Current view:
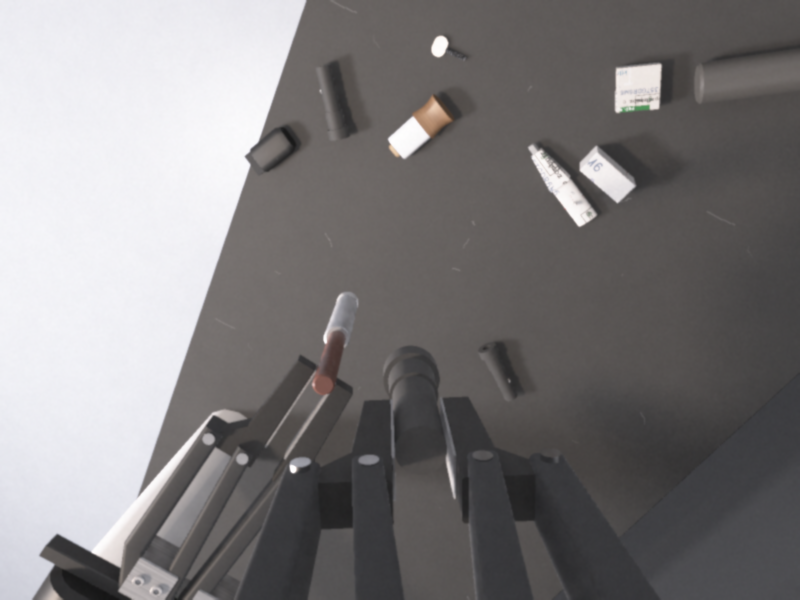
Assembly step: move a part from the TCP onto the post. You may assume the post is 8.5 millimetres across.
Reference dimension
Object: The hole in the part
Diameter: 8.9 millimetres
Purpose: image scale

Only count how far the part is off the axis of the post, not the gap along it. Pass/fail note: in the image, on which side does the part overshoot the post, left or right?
Right
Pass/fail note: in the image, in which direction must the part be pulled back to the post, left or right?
Left
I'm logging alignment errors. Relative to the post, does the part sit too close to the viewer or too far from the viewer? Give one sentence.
It sits too close to the viewer.
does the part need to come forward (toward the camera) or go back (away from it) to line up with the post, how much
back, 10.4 mm
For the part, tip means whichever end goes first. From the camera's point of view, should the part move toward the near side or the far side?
Toward the far side.
